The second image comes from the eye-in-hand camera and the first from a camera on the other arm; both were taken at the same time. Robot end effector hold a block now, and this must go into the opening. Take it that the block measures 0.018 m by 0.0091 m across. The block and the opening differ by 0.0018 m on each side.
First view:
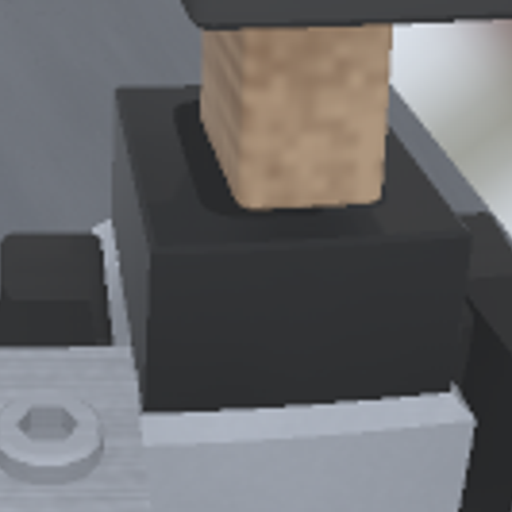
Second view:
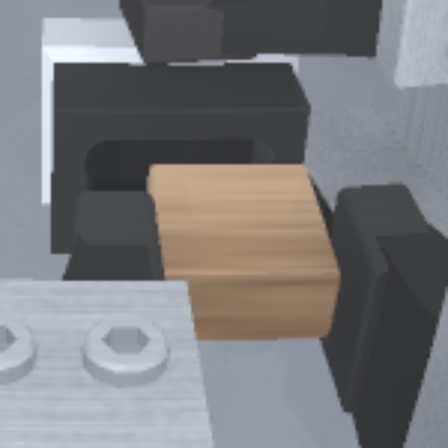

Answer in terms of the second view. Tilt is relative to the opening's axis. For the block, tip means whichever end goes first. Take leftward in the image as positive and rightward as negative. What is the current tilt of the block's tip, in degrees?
-2°
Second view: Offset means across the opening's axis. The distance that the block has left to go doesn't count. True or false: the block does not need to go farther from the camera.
True
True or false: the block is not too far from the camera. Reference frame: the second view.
False
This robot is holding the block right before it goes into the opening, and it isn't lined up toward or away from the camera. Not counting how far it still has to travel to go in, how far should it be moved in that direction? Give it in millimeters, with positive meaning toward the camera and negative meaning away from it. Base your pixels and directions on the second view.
+1.6 mm
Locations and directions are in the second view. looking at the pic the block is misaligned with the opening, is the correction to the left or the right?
to the left
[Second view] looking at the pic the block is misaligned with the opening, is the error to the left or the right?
to the right
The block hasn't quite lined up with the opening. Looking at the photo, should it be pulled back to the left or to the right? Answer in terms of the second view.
It should be pulled back to the left.
